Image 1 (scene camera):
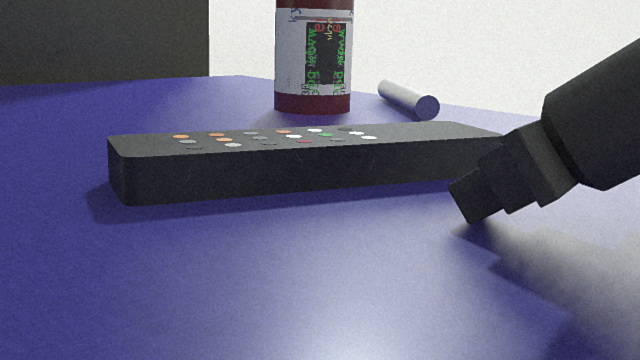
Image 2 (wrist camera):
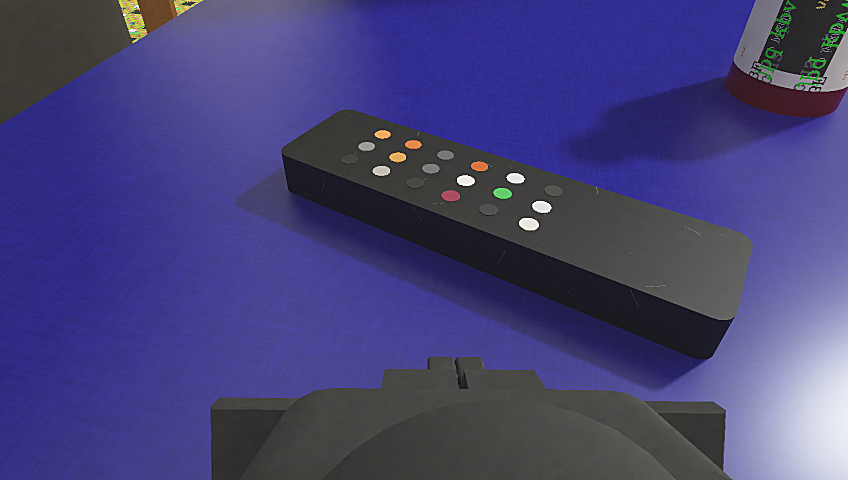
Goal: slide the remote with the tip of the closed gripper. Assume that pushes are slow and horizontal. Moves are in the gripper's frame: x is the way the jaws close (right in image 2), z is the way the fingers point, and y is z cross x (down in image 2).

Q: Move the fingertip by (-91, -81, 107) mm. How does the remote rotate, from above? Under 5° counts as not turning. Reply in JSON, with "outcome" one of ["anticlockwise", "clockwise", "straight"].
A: {"outcome": "straight"}
